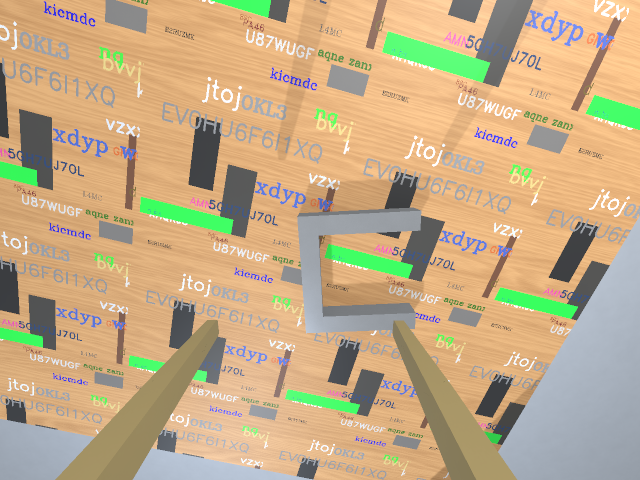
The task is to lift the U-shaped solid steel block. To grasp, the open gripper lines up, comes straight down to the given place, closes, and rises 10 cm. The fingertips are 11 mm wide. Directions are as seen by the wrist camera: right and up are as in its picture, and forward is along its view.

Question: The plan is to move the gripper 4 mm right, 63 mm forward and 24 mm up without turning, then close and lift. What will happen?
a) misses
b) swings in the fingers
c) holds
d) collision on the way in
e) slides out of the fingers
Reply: c

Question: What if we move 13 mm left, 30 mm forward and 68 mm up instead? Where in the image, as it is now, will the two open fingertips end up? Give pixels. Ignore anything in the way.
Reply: (216, 218) and (362, 218)

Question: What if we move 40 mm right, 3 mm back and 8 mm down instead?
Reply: (283, 341) and (462, 342)
